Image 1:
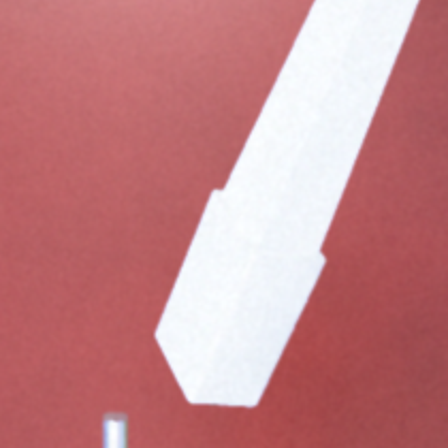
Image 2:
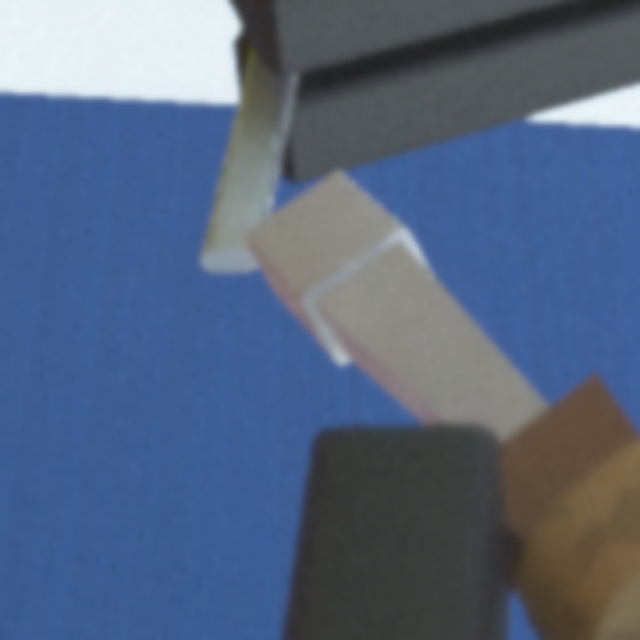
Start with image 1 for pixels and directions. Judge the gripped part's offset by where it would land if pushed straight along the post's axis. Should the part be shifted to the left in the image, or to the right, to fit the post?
It should be shifted to the left.
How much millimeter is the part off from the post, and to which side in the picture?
8.5 mm to the right
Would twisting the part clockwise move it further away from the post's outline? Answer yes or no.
No
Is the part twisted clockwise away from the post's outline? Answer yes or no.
No
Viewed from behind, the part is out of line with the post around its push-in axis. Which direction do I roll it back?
Clockwise
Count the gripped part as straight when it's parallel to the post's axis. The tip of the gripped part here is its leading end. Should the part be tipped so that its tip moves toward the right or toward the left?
Its tip should move toward the right.
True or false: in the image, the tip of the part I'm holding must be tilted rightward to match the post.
True
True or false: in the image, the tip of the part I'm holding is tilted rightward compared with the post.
False
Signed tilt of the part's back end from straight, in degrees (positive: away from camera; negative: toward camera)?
-27°
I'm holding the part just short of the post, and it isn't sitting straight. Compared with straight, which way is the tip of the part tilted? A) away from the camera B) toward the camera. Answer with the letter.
A
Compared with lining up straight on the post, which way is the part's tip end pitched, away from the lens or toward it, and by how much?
Away from the lens, 27°
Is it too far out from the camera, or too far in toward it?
Too far in toward the camera, 8.1 mm.
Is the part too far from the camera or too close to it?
Too close to the camera, by 8.1 mm.
